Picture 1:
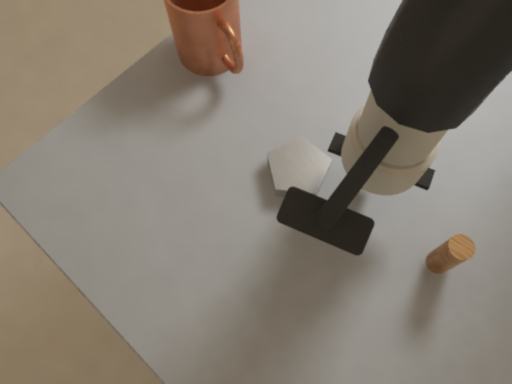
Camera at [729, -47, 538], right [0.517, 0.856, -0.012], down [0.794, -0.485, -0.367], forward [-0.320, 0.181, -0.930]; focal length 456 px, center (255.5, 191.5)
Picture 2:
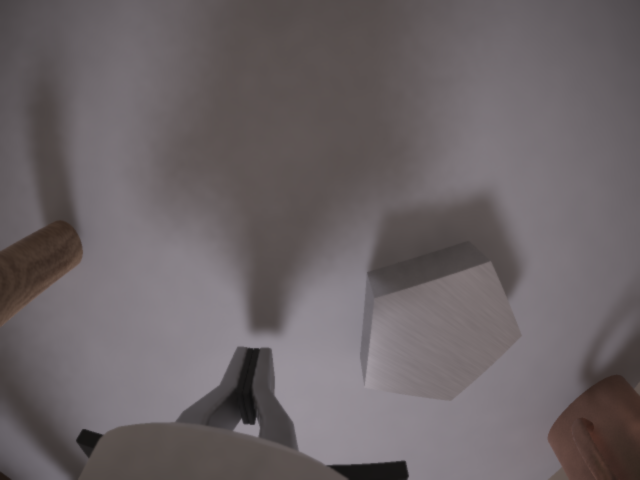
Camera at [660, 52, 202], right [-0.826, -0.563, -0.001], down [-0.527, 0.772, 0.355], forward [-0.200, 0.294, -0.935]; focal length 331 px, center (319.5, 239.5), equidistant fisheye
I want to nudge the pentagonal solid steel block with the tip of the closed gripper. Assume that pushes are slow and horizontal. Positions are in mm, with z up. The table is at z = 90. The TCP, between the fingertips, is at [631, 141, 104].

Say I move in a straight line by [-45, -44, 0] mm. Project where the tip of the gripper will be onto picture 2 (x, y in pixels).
[416, 340]

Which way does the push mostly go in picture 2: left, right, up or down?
right

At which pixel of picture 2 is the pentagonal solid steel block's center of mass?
[437, 329]

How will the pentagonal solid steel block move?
It slides along with almost no turn.

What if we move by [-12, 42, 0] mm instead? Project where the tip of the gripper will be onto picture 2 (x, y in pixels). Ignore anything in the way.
[238, 423]

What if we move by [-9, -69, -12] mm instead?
[378, 229]

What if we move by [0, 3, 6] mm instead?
[250, 377]
